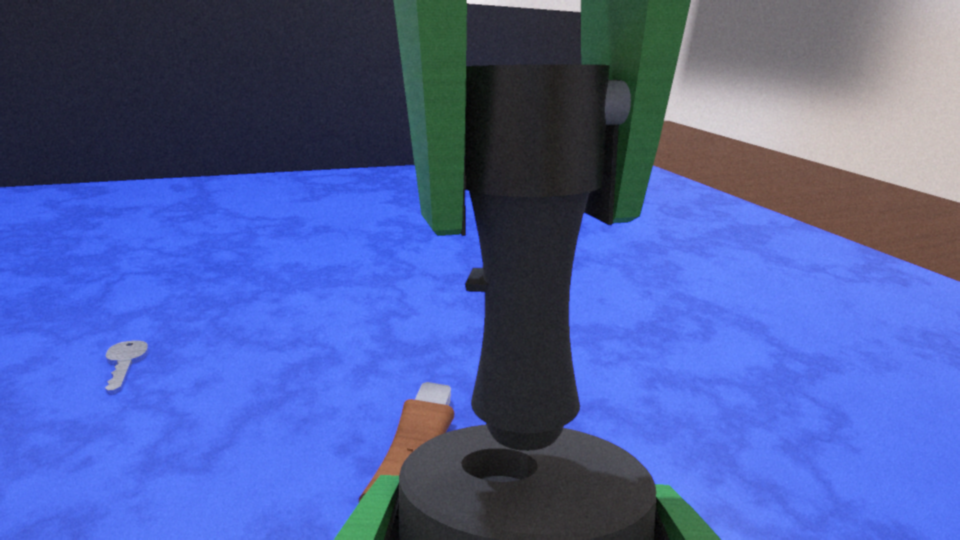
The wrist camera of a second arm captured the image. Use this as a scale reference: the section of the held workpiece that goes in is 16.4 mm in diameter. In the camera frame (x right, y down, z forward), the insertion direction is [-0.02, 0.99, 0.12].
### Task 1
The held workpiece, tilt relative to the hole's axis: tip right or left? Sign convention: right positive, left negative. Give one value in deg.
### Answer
1
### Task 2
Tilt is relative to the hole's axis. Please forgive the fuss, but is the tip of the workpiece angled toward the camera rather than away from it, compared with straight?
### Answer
No
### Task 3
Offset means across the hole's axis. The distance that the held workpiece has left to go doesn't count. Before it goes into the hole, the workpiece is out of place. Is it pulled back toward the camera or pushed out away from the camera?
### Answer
Pulled back
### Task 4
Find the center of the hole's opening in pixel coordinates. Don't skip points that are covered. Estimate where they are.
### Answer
(499, 463)
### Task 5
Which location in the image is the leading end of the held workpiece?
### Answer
(524, 430)
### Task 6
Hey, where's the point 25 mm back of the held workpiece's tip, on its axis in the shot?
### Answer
(526, 321)
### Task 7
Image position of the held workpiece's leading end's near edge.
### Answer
(524, 450)
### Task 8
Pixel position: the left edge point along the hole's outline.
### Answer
(461, 462)
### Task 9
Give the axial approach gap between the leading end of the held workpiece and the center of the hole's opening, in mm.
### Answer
9
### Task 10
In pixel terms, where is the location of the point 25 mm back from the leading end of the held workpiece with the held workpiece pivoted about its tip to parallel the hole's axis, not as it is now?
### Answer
(528, 313)
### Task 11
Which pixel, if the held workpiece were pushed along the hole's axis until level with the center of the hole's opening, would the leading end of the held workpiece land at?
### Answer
(523, 472)
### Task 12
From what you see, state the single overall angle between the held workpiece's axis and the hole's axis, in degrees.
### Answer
12
